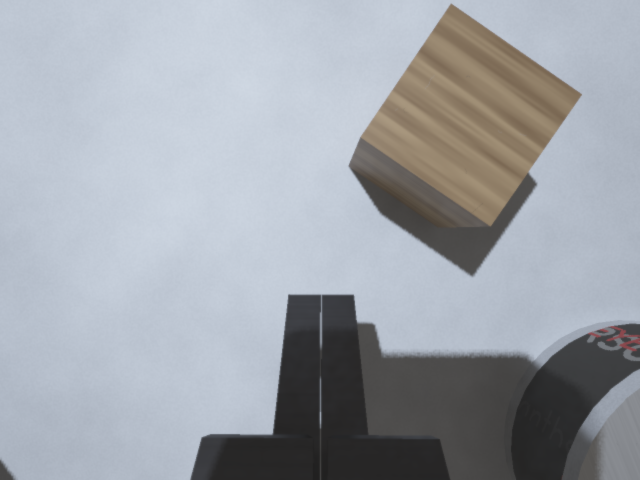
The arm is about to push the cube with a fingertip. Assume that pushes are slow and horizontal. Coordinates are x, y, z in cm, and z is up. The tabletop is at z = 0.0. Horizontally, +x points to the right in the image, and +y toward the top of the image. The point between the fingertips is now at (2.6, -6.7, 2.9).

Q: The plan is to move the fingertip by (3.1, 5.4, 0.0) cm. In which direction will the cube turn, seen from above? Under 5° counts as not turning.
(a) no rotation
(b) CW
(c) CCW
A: b
